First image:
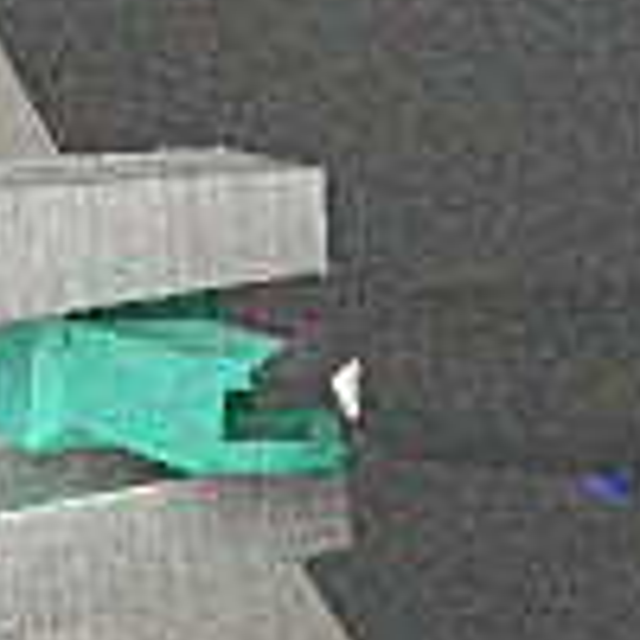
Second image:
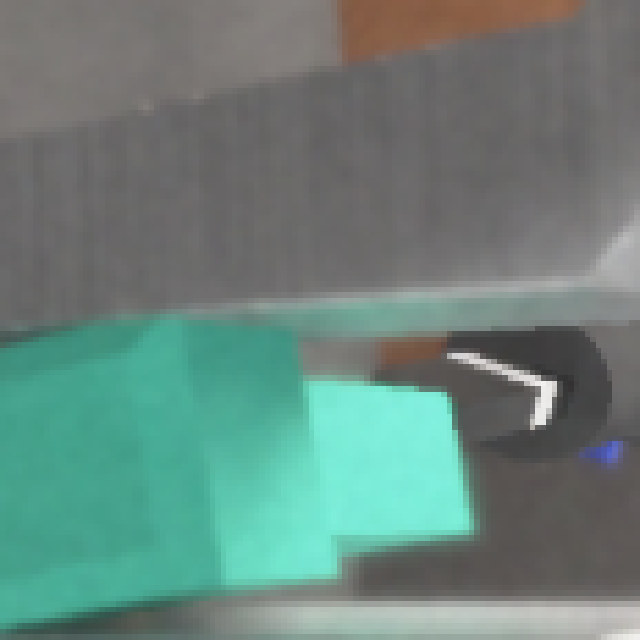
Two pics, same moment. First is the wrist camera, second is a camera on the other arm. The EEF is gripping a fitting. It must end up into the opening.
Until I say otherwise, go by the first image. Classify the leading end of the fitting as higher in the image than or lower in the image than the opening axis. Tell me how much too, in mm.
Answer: higher, 2 mm
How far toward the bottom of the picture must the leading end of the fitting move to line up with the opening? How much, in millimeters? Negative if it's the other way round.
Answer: +2
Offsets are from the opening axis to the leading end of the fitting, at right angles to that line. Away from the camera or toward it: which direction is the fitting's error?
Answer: Toward the camera.
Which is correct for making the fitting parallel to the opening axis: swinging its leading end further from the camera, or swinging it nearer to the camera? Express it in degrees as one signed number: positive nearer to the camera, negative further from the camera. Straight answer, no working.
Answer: +2
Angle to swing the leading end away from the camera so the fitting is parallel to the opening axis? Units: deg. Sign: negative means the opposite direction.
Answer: -2
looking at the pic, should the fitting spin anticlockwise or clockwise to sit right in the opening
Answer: clockwise
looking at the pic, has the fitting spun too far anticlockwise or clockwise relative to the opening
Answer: anticlockwise
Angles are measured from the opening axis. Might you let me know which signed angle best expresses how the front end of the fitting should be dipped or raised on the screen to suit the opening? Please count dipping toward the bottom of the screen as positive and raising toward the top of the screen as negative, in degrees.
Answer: -6°
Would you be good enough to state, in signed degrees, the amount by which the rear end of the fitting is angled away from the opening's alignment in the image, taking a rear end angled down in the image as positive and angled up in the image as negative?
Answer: -6°
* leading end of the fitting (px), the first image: x=280, y=365
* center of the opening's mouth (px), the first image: x=270, y=414
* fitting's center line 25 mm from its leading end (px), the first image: x=572, y=377
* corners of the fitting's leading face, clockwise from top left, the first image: x=244, y=372, x=302, y=332, x=315, y=359, x=257, y=399
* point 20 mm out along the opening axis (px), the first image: x=488, y=483
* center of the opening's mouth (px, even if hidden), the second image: x=363, y=482
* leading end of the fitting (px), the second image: x=411, y=408
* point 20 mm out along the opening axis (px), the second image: x=533, y=484
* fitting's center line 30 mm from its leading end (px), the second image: x=620, y=361
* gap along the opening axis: 3 mm
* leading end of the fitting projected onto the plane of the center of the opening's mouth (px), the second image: x=381, y=405
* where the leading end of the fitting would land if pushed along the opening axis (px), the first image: x=250, y=357
